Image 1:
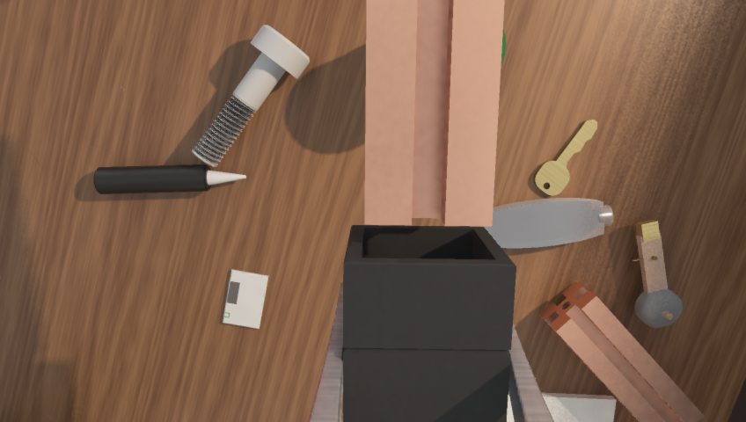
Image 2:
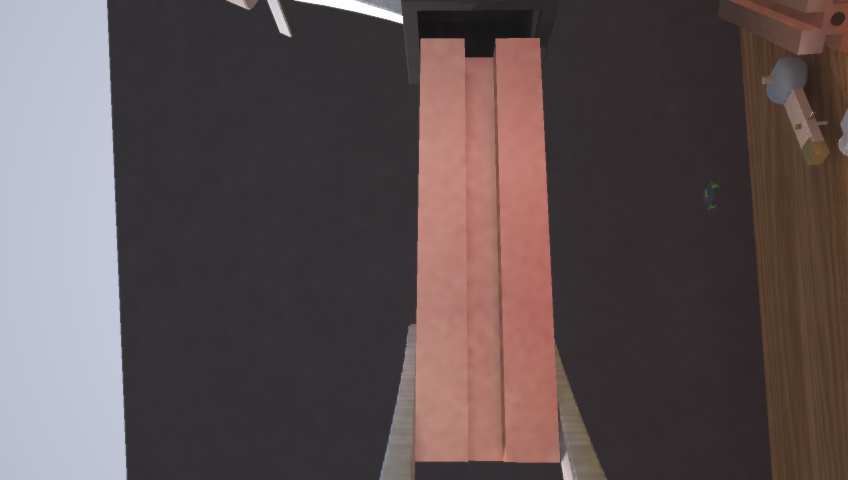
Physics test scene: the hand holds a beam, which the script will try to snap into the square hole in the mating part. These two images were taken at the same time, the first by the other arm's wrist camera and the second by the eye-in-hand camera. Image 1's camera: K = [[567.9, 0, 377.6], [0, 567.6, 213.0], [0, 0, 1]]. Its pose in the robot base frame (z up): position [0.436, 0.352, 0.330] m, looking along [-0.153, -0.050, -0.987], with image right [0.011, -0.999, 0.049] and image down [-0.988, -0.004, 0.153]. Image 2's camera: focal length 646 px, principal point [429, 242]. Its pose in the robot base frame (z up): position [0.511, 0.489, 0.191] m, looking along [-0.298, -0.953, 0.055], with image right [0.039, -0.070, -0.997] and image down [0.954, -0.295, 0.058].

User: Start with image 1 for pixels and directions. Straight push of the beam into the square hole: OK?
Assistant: Yes. It's lined up and straight, so slide it straight in.
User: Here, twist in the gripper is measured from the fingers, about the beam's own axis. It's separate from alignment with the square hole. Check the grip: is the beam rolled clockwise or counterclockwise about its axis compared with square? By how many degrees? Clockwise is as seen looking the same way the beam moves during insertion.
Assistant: Counterclockwise, 1°
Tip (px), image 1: [423, 212]
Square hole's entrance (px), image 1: [423, 242]
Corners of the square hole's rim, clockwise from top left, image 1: [364, 227], [473, 229], [495, 259], [361, 257]
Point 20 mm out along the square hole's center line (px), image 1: [425, 166]
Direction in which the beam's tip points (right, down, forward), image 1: [-0.01, 0.98, 0.20]
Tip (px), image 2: [477, 71]
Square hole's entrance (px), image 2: [476, 46]
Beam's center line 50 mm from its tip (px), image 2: [479, 245]
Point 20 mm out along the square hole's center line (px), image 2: [477, 111]
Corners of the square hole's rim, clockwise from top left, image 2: [417, 10], [542, 9], [526, 77], [421, 77]
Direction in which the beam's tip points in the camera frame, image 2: [0.01, -0.96, 0.29]
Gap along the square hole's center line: 8 mm
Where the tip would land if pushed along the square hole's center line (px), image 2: [476, 46]
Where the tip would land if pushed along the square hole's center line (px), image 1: [422, 241]
